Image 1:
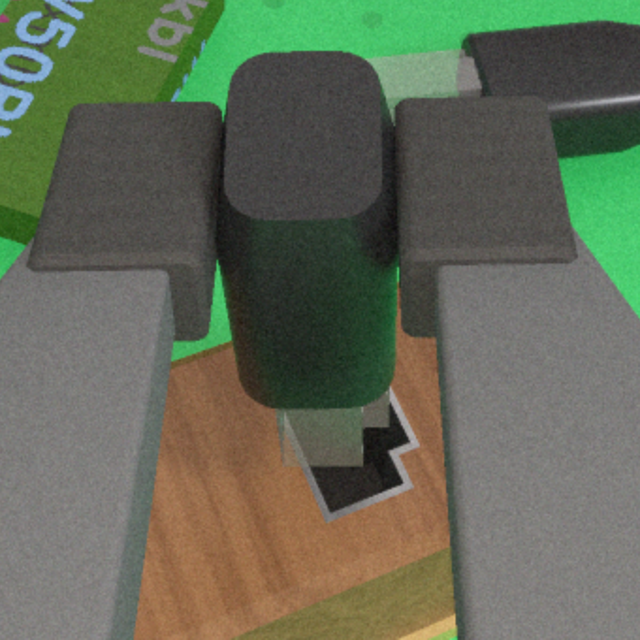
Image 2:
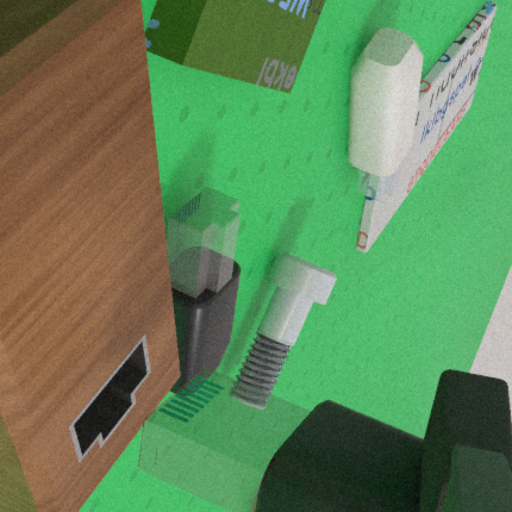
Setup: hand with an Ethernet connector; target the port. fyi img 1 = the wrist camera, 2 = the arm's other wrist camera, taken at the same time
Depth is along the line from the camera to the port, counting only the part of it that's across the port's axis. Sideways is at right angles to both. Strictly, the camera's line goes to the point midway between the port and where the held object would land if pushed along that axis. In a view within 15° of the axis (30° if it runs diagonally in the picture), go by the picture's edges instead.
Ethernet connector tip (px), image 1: (323, 402)
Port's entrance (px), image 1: (339, 439)
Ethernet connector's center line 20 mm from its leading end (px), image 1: (314, 284)
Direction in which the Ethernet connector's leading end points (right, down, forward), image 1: [0.01, 0.60, 0.80]
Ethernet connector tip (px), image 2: (171, 415)
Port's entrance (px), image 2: (112, 397)
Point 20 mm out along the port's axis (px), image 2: (265, 472)
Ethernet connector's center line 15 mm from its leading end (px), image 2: (289, 467)
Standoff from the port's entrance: 7.8 mm
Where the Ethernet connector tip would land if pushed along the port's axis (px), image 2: (112, 386)
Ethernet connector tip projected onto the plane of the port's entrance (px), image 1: (319, 443)
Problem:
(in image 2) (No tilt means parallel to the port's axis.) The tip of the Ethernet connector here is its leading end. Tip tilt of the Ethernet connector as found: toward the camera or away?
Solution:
As found, the tip is tilted 4.5° away from the camera.
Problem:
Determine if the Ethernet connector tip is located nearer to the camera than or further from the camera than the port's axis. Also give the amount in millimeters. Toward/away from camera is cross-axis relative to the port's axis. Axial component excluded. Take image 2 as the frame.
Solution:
Nearer, 1.6 mm
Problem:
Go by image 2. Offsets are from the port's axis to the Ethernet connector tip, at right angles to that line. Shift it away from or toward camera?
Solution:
Away
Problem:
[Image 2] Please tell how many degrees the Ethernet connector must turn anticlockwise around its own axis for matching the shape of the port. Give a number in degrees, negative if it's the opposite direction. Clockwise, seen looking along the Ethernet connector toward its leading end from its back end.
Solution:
23.4
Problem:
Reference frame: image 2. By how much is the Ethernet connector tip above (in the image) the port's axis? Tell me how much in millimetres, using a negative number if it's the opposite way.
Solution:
1.0
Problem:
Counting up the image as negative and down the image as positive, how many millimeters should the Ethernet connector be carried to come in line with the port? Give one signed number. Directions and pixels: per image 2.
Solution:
+1.0 mm
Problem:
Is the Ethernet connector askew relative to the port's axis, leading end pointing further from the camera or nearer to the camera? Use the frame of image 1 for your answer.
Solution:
Further
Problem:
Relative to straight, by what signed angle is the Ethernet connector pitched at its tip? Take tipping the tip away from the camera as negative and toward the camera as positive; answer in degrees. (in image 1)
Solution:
-2.4°
